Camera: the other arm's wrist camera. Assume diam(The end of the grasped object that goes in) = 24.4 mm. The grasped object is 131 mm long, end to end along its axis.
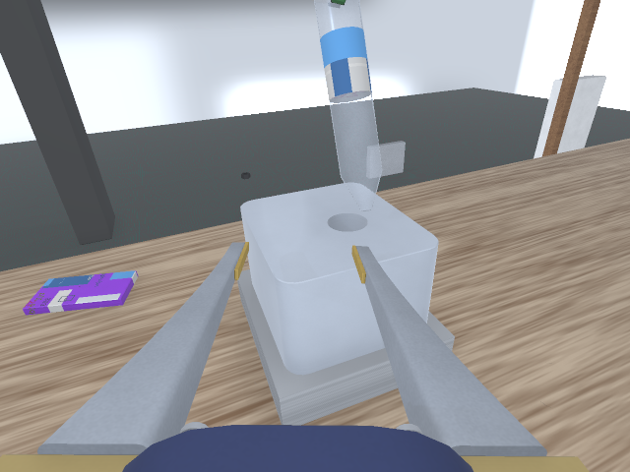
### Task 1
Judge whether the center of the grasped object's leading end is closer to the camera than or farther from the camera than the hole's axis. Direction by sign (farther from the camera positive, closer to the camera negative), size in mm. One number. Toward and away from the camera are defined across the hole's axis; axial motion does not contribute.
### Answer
-11.7

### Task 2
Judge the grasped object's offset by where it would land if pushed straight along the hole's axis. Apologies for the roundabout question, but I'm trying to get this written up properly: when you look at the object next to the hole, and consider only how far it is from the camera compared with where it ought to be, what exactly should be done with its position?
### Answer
Move it farther from the camera

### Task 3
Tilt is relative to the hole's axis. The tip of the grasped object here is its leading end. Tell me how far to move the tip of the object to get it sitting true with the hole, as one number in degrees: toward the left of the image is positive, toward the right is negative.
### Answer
9.1°

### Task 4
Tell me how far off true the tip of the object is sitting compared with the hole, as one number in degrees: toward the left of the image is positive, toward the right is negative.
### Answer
-9.1°

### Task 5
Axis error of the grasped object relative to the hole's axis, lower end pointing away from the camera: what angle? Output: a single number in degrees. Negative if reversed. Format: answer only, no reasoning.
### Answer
-19.9

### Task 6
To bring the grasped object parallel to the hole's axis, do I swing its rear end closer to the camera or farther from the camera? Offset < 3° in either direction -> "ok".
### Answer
Closer

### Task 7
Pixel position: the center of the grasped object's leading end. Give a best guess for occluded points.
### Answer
(366, 210)

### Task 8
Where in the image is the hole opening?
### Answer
(347, 221)

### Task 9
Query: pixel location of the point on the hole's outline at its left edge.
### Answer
(327, 221)

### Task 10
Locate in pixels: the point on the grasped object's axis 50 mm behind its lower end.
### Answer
(354, 124)

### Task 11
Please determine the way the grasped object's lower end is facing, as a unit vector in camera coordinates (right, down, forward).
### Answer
[0.16, 0.98, 0.15]

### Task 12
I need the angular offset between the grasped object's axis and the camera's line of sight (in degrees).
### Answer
84.2°

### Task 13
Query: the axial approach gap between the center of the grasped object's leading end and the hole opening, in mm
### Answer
13.7 mm

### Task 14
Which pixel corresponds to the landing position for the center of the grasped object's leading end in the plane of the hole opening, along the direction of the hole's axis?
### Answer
(365, 230)

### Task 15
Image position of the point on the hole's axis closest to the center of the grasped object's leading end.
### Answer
(347, 202)

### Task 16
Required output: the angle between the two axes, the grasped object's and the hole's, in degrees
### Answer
21.8°
